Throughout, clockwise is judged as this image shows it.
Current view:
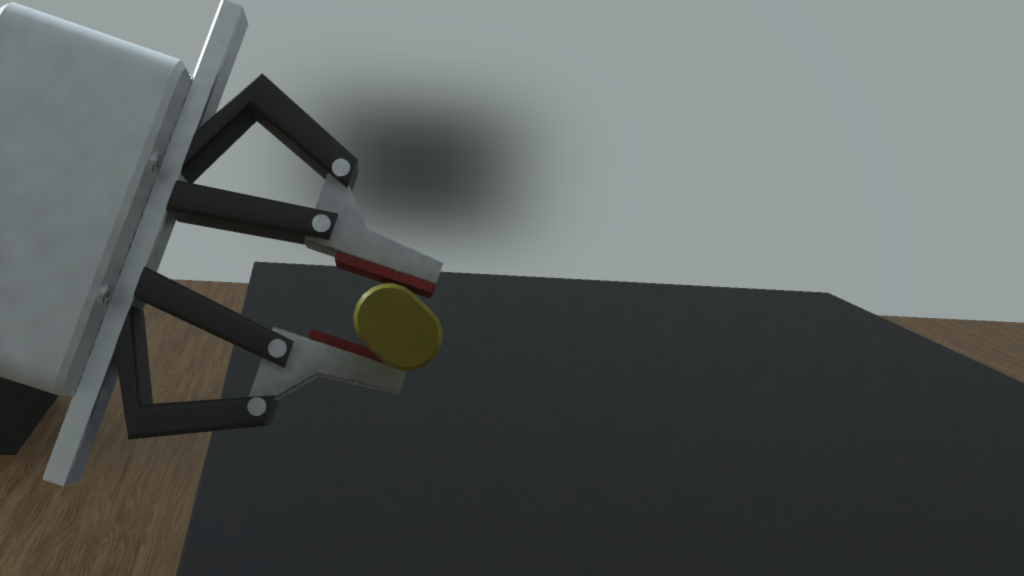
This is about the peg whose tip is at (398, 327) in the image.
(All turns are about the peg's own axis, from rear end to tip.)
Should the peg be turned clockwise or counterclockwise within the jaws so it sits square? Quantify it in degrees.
counterclockwise, 24°
